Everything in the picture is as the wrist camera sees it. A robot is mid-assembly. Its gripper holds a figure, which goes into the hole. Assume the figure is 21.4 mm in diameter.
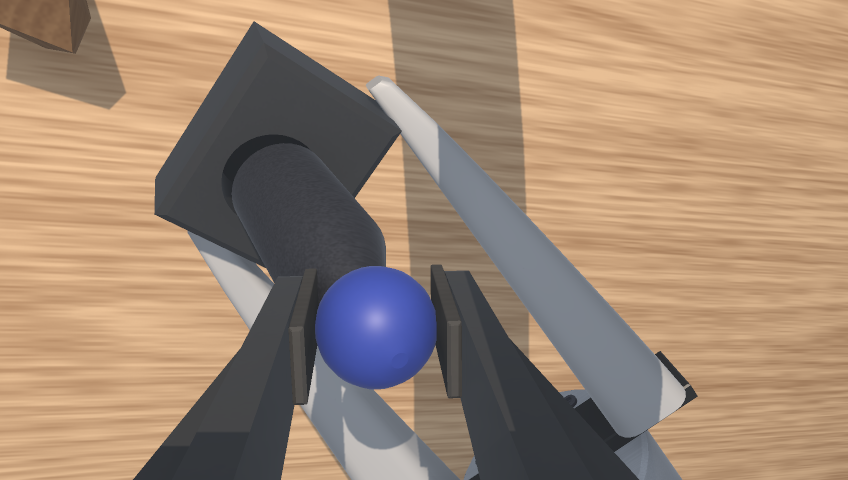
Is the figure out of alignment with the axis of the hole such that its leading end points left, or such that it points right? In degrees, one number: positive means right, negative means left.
-8

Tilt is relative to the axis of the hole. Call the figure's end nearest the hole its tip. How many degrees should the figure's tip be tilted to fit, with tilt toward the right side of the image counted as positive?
8°

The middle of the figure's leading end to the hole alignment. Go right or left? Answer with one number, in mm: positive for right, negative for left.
-1

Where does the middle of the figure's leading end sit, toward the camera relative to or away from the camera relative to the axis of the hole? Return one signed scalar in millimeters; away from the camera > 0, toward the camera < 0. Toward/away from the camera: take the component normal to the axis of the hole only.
1

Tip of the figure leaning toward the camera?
Yes

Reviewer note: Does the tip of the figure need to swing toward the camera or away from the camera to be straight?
The tip needs to swing 2° away from the camera.

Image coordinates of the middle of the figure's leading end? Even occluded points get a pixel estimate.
(281, 189)

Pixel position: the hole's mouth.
(272, 182)

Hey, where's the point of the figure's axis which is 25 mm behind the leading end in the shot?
(315, 239)

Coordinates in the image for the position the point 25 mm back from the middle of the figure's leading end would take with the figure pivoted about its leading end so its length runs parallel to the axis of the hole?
(297, 241)

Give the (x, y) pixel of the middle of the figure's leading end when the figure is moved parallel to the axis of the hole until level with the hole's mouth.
(280, 186)

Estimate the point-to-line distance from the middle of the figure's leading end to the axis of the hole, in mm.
2
